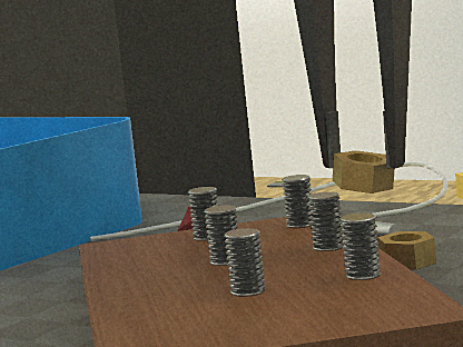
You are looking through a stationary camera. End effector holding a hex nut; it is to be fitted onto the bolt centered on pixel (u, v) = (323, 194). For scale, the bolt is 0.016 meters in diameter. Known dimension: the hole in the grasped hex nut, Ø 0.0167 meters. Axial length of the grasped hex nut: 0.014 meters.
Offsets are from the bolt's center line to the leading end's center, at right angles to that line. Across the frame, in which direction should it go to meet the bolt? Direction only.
left
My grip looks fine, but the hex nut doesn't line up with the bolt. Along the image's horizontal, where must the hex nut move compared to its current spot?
To the left of it.
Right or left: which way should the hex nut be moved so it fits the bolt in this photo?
left
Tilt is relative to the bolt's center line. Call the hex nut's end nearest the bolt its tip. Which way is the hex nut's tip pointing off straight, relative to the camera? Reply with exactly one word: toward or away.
away
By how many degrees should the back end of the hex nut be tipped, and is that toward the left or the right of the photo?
9°, toward the left.
